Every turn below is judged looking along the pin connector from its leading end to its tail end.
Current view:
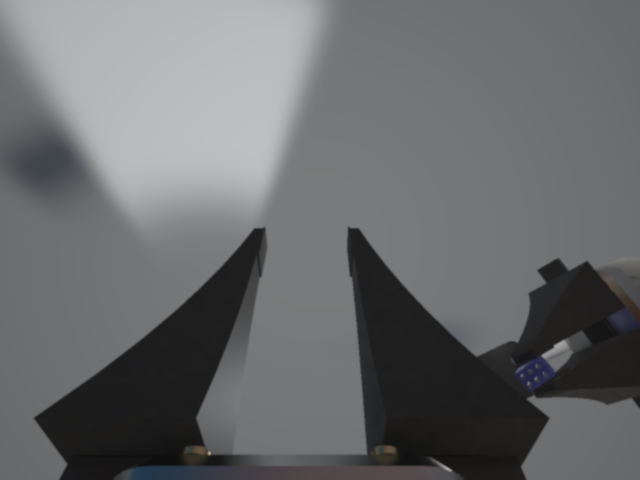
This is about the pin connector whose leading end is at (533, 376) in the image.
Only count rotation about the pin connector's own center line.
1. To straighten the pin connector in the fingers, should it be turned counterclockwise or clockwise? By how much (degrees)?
clockwise, 9°
